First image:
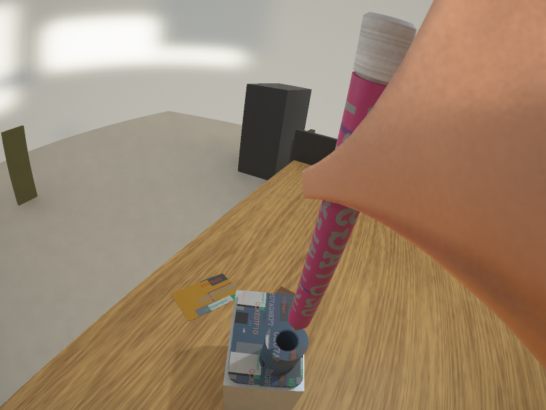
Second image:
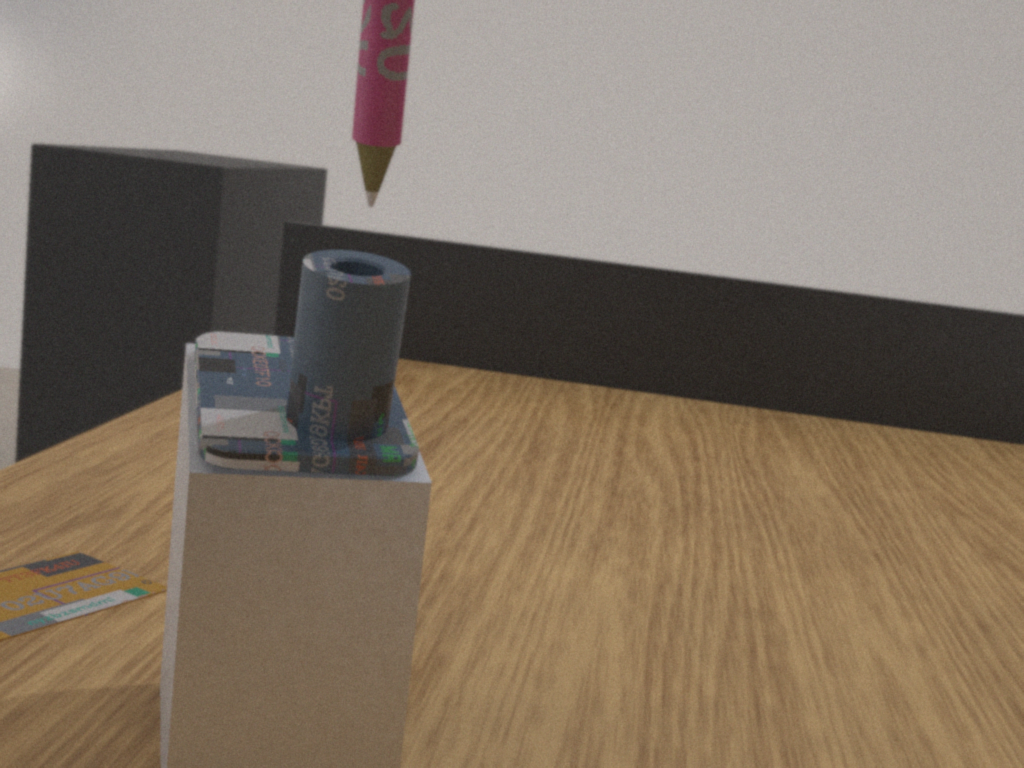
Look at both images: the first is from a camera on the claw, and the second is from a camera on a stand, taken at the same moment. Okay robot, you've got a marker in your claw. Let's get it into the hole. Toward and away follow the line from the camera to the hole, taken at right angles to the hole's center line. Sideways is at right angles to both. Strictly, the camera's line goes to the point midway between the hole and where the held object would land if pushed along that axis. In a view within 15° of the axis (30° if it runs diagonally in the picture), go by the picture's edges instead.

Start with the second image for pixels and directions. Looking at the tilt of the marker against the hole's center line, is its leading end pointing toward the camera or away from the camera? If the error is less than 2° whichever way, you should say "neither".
neither
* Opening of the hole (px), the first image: [287, 340]
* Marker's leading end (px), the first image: [294, 330]
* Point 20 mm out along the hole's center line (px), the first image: [293, 328]
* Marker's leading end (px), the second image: [370, 206]
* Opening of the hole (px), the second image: [357, 266]
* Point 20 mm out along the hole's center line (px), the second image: [367, 188]
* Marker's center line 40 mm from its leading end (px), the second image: [385, 41]
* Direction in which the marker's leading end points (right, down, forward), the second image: [-0.13, 0.92, 0.38]
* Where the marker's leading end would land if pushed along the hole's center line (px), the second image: [362, 266]
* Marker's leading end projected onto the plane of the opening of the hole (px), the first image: [289, 339]
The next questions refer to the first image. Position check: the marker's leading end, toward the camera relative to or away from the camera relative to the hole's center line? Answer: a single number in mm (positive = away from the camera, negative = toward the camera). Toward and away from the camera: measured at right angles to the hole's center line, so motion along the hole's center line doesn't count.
1.0
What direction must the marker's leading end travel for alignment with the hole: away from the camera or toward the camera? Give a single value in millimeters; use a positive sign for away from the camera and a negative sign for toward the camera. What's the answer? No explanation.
-1.0
